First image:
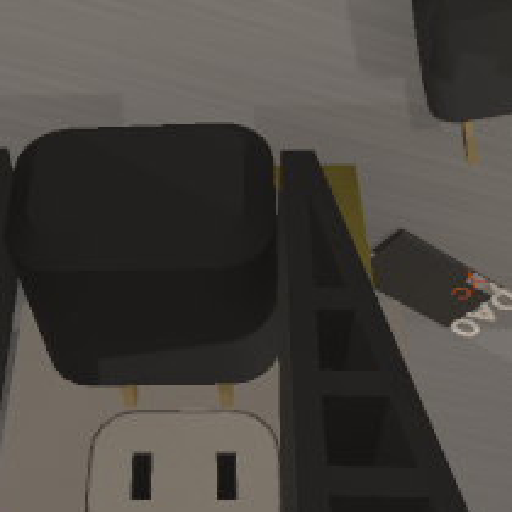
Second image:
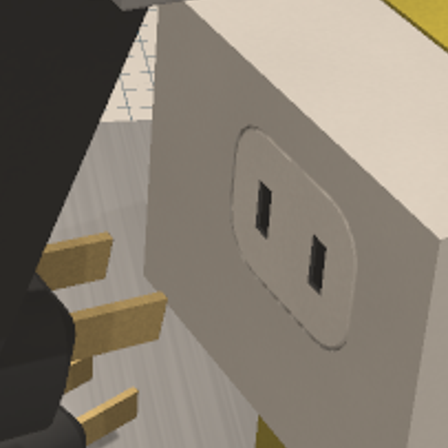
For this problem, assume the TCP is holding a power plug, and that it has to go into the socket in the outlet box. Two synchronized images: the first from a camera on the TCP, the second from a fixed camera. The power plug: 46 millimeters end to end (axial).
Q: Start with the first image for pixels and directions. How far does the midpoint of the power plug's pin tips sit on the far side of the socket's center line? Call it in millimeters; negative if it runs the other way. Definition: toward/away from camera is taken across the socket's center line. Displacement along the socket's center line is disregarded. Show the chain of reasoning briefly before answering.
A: The first image: tip at (179, 386), socket at (184, 475)
The second image: tip at (134, 284), socket at (289, 237)
Let g be the gap along the axis, d the offset away from the first image's camera, and s the offset to the right in the first image
s ≈ 0.0 mm
In the first image it looks 11.5 mm out along the axis: 0.51 g + 0.86 d = 11.5
In the second image it looks 20.0 mm out along the axis: 0.88 g + 0.3 d + 0.36 s = 20.0
Solving: g = 22.8 mm, d = -0.1 mm
Answer: -0.1
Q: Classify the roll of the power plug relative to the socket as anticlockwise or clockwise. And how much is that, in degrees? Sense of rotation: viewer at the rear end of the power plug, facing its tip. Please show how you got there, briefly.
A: Across its tip, its midline runs from (127, 387) to (232, 385)
Matched to the socket, that would run from (127, 388) to (232, 384)
So it's rolled about 2° clockwise
Answer: Clockwise, 2 degrees
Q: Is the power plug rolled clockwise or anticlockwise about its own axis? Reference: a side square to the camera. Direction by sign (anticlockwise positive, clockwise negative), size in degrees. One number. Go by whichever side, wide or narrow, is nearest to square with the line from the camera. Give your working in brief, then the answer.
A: Across its tip, its midline runs from (127, 387) to (232, 385)
Square to the camera, that would run from (127, 397) to (231, 375)
So it's rolled about 12° clockwise
Answer: -12
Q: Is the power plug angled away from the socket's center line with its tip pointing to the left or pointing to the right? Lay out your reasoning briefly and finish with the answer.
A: Tip at (179, 386)
30 mm back along its center line: (154, 264)
If it were straight, that would be at (172, 234)
The difference has a component of 18.8 px to the left
At about 8.76 px/mm, that's 18.8 / 8.76 = 2.1 mm
Its rear end leans asin(2.1 / 30) = 4° that way, so its tip points to the right
Answer: Right
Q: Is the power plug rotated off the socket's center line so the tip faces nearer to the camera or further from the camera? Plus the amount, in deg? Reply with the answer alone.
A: Further, 8 degrees
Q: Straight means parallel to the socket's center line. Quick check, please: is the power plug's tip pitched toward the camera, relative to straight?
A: No
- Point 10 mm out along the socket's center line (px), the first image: (182, 438)
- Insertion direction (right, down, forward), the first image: [0.03, 0.73, 0.68]
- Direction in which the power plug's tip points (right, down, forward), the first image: [0.10, 0.62, 0.78]
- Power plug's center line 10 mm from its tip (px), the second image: (66, 300)
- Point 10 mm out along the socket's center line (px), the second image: (222, 257)
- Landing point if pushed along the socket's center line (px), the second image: (289, 236)
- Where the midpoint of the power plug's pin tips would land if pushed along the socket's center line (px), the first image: (184, 475)
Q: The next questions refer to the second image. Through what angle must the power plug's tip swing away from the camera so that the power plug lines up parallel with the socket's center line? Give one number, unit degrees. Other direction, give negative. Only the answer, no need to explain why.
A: -8
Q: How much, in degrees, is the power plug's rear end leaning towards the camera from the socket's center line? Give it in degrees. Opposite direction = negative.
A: 8
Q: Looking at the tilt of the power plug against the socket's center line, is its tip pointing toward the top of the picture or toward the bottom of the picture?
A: Down
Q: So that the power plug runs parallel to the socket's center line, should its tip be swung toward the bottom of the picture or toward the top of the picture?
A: Up
